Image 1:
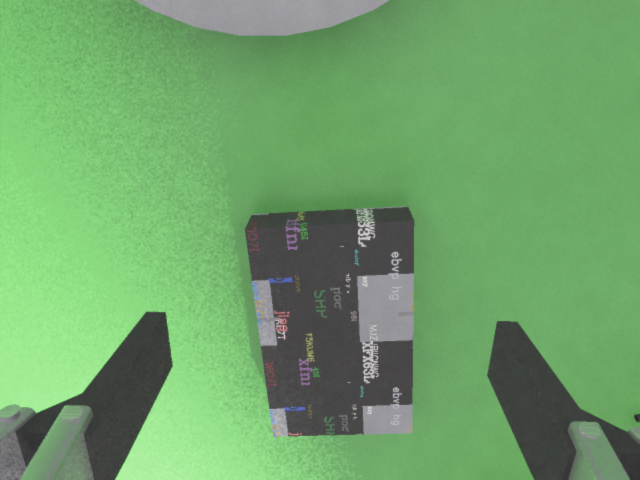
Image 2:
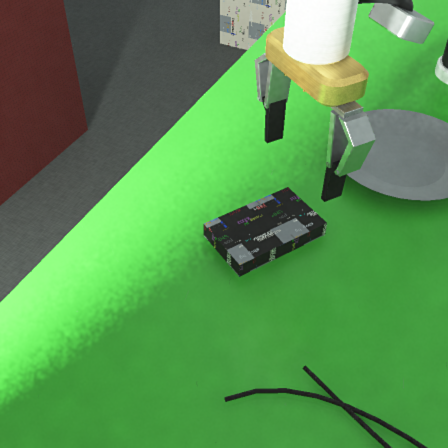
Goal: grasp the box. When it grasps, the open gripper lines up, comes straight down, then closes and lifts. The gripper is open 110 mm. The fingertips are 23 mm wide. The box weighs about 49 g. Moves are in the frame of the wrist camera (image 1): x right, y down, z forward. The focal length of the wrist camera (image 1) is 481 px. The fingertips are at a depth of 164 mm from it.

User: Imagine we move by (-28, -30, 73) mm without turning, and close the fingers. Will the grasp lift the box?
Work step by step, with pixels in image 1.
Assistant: Open fingertips: (160, 249) and (382, 254)
Their height above the table: 9 mm
Way in: a finger hits the box at (399, 242).
Answer: No.
